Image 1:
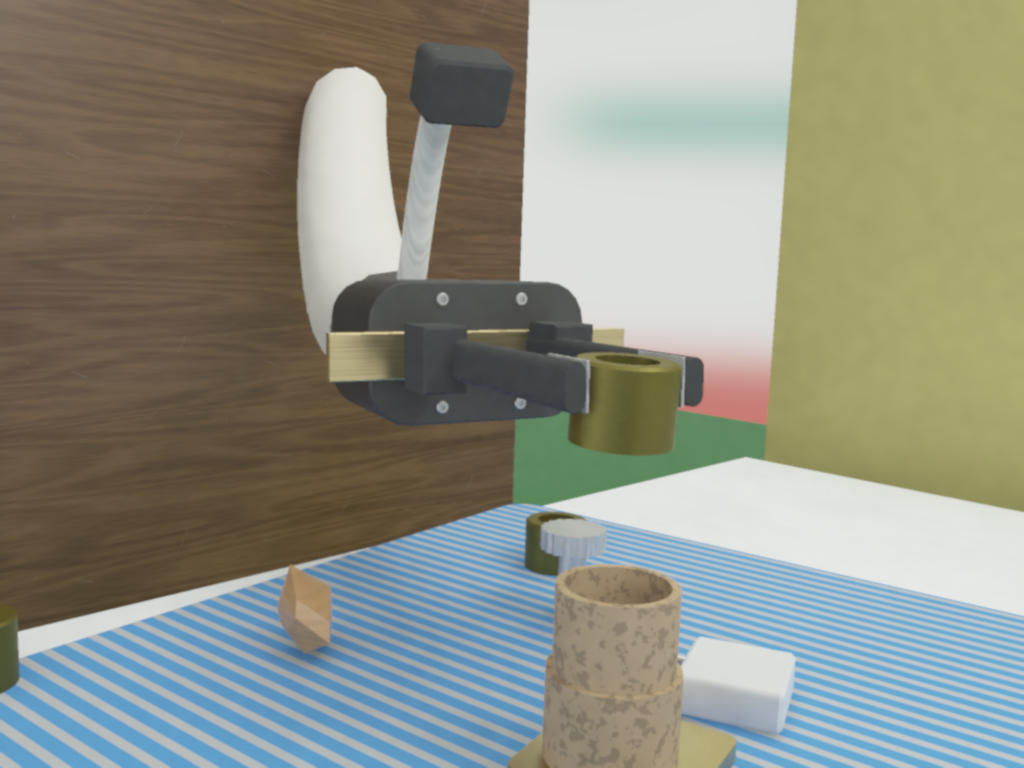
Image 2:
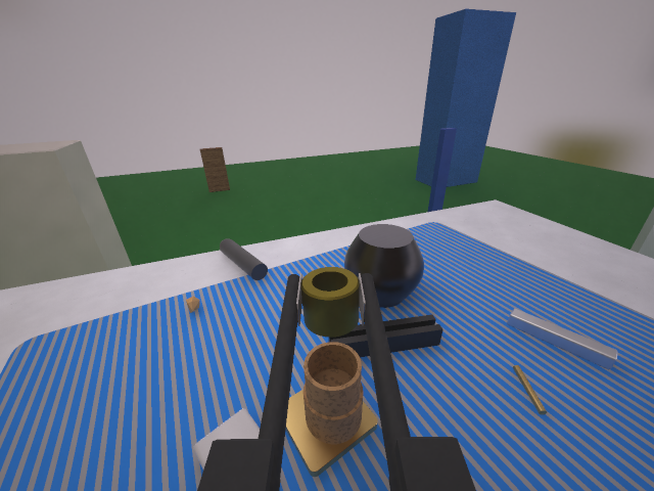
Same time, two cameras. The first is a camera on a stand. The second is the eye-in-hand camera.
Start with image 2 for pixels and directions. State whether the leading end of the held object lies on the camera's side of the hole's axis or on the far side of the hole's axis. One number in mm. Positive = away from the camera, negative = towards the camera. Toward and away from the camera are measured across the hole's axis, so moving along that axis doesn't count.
-3
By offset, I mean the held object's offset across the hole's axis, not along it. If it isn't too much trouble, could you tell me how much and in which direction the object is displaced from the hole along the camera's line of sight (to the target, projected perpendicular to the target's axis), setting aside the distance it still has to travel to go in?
3 mm toward the camera
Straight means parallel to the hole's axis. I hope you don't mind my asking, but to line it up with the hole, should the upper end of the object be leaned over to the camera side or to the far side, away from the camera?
Camera side
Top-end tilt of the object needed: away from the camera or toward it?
The top end needs tilting 2° toward the camera.
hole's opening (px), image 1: (618, 584)
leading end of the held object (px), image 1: (620, 442)
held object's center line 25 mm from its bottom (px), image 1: (627, 360)
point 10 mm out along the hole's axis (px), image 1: (619, 552)
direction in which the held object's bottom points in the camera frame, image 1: [-0.07, 0.98, 0.17]
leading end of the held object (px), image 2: (331, 317)
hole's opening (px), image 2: (332, 364)
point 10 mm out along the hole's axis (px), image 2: (332, 353)
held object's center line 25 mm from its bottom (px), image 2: (329, 280)
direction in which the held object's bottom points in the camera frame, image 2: [0.04, 0.90, 0.44]
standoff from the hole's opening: 43 mm
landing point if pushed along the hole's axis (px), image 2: (332, 367)
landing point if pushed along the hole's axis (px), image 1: (613, 581)
